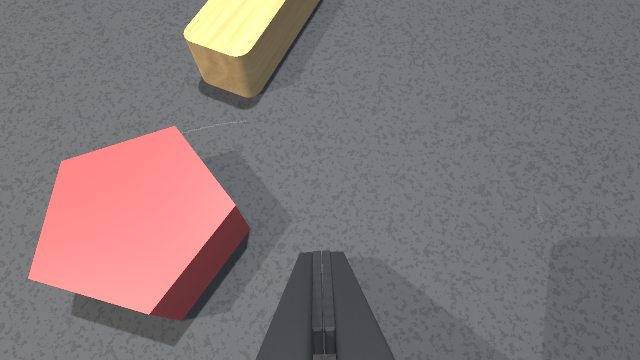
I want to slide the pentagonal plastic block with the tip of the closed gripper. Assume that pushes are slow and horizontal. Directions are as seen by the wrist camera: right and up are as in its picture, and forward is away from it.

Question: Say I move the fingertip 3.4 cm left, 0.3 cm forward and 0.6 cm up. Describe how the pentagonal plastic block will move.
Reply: It slides along with almost no turn.

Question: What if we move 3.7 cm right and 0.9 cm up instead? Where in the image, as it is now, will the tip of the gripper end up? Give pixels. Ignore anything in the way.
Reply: [461, 225]

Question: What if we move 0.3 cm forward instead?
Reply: [321, 258]

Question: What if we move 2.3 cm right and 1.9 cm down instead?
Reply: [408, 330]
